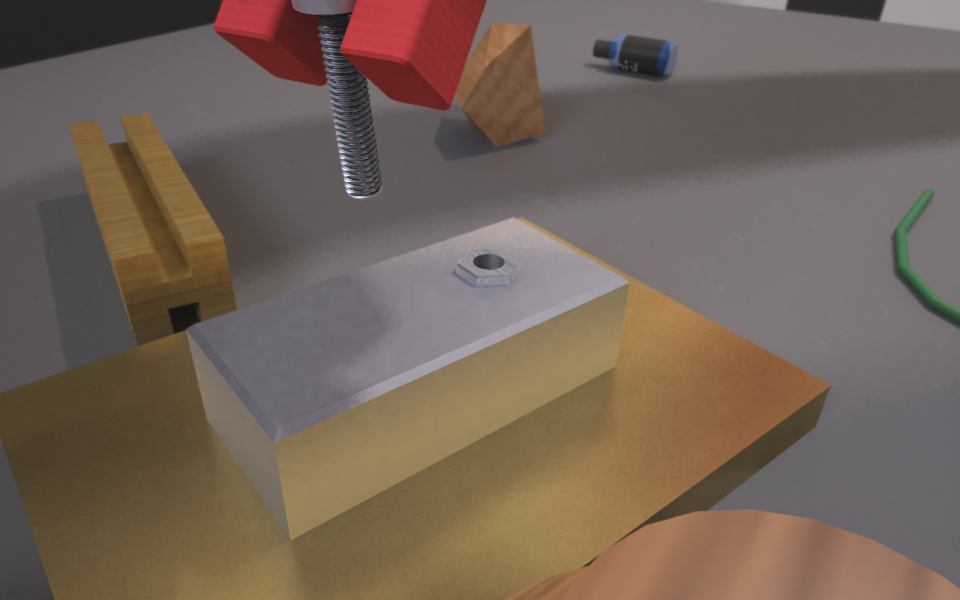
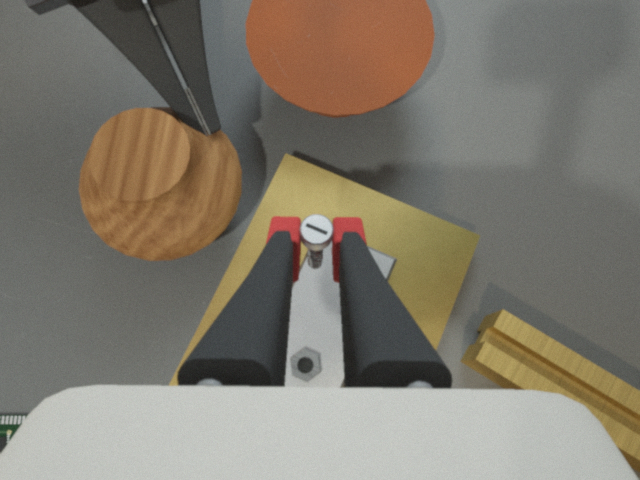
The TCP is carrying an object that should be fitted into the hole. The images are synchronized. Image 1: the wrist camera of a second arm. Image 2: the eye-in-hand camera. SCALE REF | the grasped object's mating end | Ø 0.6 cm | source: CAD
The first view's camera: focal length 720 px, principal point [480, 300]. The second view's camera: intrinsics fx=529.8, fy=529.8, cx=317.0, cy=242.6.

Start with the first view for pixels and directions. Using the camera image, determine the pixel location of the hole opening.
[488, 261]
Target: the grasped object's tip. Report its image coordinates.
[364, 190]
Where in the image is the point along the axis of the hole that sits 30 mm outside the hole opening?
[493, 130]
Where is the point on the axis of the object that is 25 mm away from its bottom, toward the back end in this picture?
[339, 32]
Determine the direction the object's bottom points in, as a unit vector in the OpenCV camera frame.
[0.04, 0.79, 0.61]
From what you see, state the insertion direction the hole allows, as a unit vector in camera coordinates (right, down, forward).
[-0.03, 0.84, 0.54]
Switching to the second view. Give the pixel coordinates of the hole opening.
[305, 365]
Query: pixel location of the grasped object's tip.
[314, 262]
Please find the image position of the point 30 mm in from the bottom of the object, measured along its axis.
[316, 233]
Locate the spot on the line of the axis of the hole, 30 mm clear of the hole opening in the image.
[304, 362]
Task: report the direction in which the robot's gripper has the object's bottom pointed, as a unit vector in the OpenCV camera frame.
[-0.02, 0.36, 0.93]
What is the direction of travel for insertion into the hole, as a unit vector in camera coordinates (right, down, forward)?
[0.00, 0.25, 0.97]
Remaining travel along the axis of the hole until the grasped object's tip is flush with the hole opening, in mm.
30.7 mm
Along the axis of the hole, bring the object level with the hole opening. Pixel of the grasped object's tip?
[314, 277]
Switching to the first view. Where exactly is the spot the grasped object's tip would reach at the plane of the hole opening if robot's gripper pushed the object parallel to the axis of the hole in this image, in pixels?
[374, 345]
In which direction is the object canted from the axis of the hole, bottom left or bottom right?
Right
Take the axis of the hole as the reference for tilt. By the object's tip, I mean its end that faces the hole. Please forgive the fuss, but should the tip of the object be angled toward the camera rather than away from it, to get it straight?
Yes
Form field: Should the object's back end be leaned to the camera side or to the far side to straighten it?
The back end should be leaned 5° to the far side.
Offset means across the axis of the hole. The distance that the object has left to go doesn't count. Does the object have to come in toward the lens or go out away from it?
out
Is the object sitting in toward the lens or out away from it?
in
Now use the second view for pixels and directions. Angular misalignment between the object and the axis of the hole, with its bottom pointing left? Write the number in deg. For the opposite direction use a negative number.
1
